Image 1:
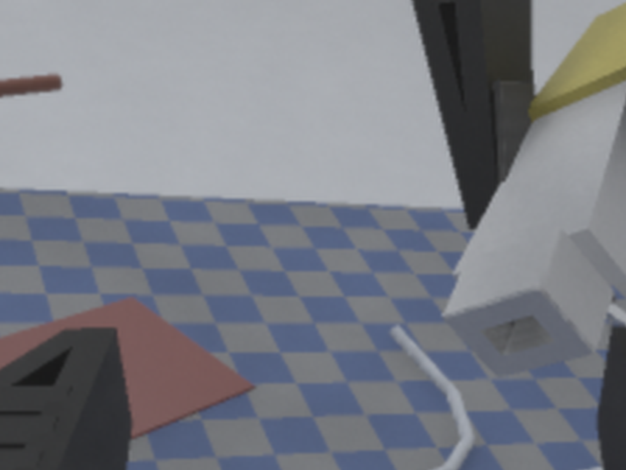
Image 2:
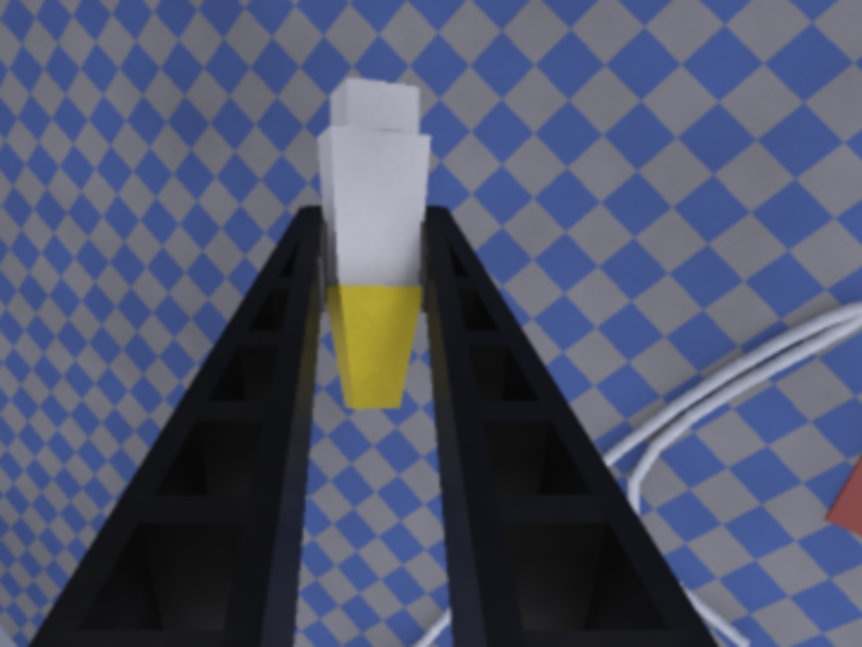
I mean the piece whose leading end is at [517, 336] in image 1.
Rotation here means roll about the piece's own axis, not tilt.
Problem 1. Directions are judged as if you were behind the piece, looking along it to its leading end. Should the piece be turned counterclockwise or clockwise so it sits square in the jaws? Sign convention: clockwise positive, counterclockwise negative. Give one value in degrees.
-19.7
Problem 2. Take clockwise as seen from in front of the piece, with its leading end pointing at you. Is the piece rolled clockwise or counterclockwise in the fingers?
counterclockwise
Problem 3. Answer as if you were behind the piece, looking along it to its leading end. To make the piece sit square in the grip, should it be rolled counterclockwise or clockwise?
counterclockwise
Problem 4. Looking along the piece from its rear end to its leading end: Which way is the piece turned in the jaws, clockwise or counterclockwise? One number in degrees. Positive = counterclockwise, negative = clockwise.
-19.7
